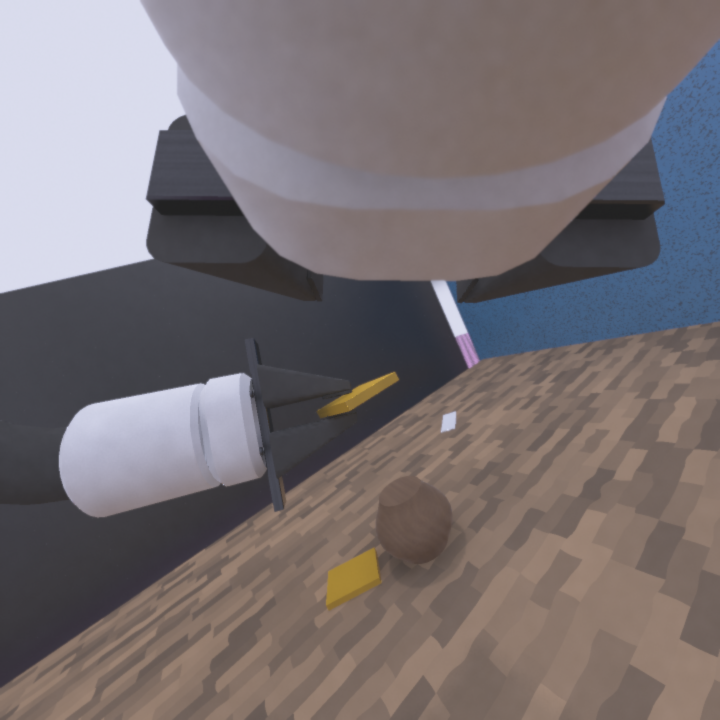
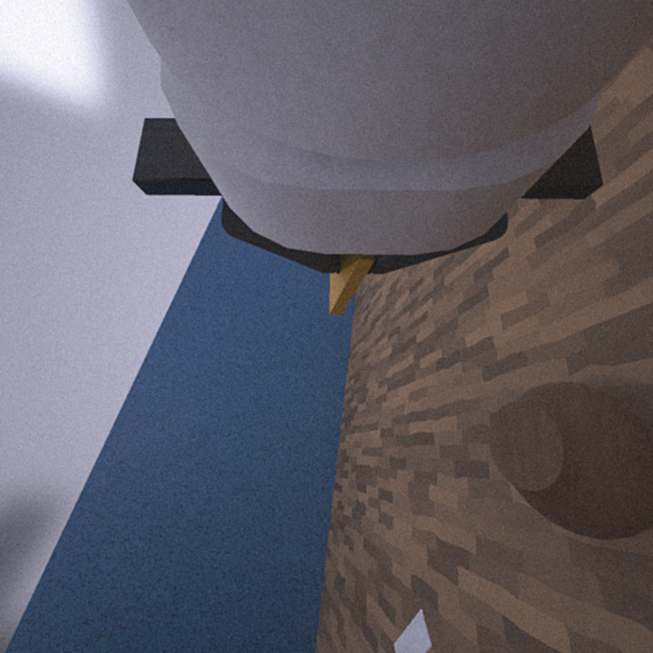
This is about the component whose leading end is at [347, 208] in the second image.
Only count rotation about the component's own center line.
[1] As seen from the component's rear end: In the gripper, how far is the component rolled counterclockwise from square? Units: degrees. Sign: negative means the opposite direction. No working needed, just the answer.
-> -17
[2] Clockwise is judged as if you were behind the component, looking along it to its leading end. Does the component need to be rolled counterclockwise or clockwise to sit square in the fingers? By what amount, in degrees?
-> counterclockwise, 17 degrees
